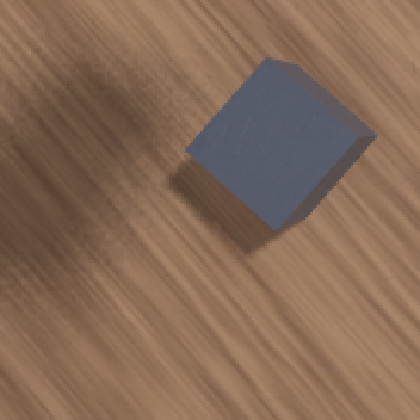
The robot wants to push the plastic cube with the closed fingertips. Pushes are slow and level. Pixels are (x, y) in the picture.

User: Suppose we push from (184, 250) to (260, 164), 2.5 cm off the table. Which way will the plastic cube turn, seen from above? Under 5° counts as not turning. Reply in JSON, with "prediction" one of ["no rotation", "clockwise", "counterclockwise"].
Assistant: {"prediction": "no rotation"}
